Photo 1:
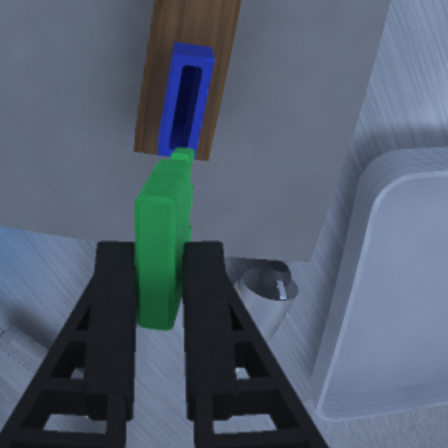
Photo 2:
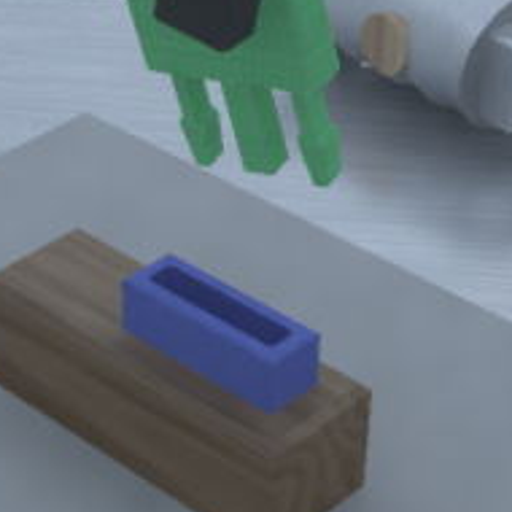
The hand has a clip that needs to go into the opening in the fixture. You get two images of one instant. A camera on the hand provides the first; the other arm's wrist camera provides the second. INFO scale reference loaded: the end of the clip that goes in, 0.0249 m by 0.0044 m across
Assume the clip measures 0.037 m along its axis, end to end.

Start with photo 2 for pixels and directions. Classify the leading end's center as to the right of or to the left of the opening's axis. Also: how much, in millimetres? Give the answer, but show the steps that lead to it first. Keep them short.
Leading end at (267,167), opening at (219,304)
Gap along the axis ≈ 28.2 mm
Pushed straight in, it lands at (261,326)
Its miss has a component of 42.8 px to the right
Scale that way ≈ 6.58 px/mm
Offset = 42.8 / 6.58 = 6.5 mm
Answer: right, 6.5 mm
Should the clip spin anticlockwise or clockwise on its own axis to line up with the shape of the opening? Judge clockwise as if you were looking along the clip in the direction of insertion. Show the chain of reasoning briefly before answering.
Across its leading end, its midline runs from (203,155) to (335,178)
Matched to the opening, that would run from (210,148) to (327,186)
So it's rolled about 9° anticlockwise
Answer: clockwise
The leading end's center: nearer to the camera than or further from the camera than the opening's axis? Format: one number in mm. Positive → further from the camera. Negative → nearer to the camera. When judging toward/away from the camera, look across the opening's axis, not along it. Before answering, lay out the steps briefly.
Photo 2: leading end at (267,167), opening at (219,304)
Photo 1: leading end at (184,192), opening at (185,109)
Let g be the gap along the axis, d the offset away from photo 2's camera, and s the offset to the right in photo 2
s ≈ 6.5 mm
In photo 2 it looks 19.7 mm out along the axis: 0.81 g + 0.58 d - 0.01 s = 19.7
In photo 1 it looks -1.8 mm across the axis (right is positive): 0.89 d + 0.45 s = -1.8
Solving: g = 28.2 mm, d = -5.3 mm
Answer: -5.3
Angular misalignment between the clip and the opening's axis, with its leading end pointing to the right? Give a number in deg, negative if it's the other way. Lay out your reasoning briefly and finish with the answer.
Leading end at (267,167)
10 mm back along its center line: (252,109)
If it were straight, that would be at (270,105)
The difference has a component of 17.9 px to the left
At about 7.23 px/mm, that's 17.9 / 7.23 = 2.5 mm
Its rear end leans asin(2.5 / 10) = 14° that way, so its leading end points to the right
Answer: 14
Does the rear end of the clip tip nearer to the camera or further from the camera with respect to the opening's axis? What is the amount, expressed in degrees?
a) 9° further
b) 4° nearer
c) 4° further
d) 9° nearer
b
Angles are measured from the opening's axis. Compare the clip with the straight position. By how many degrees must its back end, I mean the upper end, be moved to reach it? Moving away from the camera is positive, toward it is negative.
+4°
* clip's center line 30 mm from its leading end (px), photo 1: (160,253)
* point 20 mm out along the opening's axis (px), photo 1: (188,145)
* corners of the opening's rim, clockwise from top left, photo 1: (182,64), (203,67), (187,151), (167,149)
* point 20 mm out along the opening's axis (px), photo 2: (221,194)
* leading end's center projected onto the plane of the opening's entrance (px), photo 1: (180,136)
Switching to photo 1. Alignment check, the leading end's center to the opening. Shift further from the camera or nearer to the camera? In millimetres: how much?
nearer, 8.3 mm
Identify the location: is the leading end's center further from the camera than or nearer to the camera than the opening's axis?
further
